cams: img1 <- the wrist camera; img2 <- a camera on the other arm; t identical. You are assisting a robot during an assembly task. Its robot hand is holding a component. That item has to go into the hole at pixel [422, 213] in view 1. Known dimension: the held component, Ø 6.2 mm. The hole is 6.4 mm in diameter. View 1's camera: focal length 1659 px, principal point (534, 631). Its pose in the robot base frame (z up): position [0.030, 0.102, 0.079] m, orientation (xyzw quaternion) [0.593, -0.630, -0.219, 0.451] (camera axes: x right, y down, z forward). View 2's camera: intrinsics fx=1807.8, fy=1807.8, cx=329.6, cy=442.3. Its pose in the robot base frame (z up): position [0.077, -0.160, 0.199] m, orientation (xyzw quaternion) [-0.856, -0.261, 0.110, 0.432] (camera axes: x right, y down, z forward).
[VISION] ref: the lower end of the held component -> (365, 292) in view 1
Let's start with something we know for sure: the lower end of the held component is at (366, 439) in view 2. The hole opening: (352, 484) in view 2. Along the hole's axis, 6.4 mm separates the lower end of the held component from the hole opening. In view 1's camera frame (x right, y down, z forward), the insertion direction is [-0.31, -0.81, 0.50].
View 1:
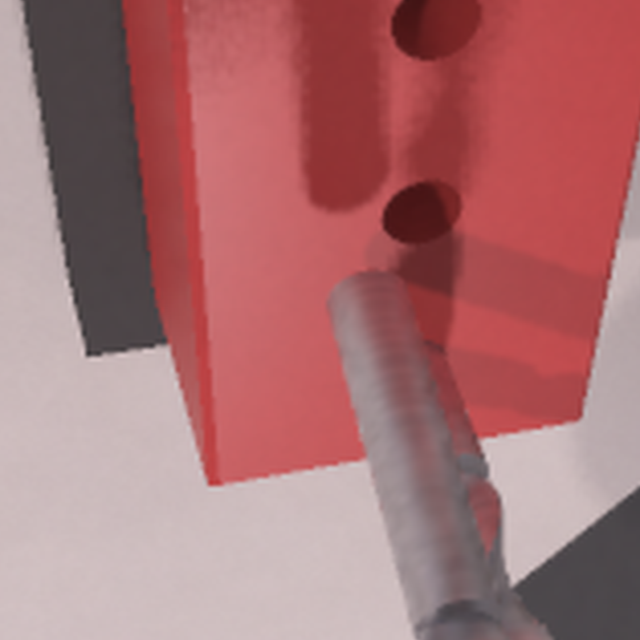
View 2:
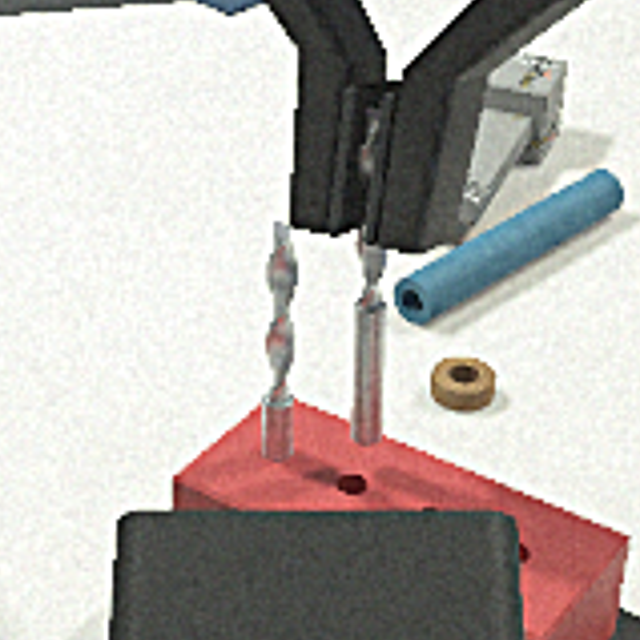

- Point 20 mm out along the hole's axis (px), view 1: (500, 406)
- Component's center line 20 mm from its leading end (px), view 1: (427, 512)
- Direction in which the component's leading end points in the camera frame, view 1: [-0.26, -0.85, 0.46]
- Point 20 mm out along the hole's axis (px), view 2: (357, 398)
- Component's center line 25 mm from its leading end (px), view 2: (369, 324)
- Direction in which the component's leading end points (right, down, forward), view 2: [-0.01, 0.84, 0.55]
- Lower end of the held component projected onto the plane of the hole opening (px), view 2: (365, 466)
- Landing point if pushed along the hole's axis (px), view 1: (343, 233)
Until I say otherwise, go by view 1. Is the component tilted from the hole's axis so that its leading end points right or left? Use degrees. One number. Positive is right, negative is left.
3.5
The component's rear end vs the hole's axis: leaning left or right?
Left
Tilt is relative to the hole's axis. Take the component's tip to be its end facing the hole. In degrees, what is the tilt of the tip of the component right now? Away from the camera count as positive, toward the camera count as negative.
-2.4°
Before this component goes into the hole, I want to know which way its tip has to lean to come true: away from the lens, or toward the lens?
Away from the lens
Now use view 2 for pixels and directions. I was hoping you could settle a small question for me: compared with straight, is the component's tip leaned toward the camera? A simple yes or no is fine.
Yes
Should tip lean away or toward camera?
away
